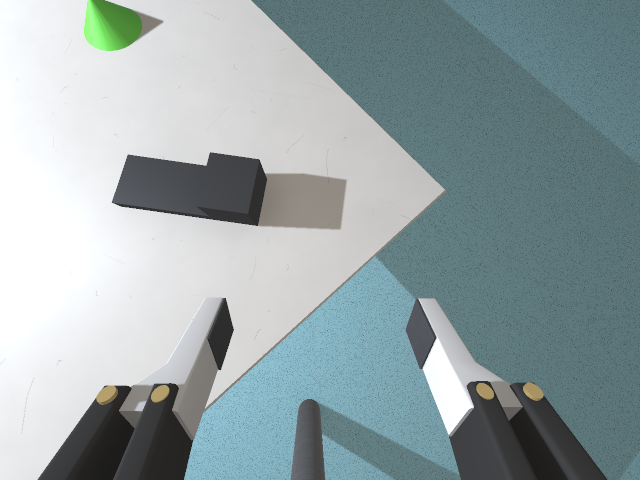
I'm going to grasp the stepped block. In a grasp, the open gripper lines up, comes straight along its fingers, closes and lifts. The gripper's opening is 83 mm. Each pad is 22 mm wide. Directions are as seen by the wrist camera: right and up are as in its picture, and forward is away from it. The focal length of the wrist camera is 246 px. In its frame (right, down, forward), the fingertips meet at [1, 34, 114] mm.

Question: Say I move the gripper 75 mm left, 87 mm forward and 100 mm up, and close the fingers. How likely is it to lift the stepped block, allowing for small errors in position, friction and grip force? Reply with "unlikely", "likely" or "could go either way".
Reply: could go either way

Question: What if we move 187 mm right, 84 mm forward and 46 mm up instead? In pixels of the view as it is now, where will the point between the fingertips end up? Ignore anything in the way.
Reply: [553, 225]

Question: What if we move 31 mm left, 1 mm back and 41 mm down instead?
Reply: [252, 404]
